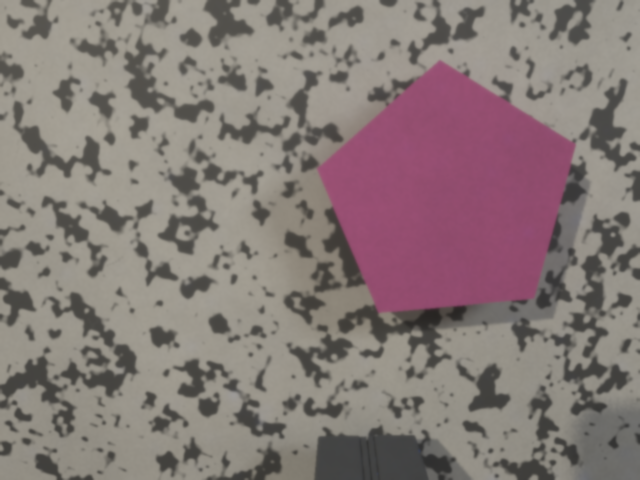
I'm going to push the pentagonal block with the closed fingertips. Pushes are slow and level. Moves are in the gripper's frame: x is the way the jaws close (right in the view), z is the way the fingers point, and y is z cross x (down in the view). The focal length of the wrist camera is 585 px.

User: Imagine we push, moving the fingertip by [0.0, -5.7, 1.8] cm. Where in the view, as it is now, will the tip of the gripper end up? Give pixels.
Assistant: [364, 194]

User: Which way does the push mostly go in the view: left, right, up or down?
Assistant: up

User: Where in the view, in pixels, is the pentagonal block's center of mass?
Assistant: [441, 197]

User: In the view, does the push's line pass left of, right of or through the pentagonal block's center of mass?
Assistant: Left of it

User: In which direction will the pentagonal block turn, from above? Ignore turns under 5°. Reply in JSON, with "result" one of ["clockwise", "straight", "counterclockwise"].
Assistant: {"result": "clockwise"}
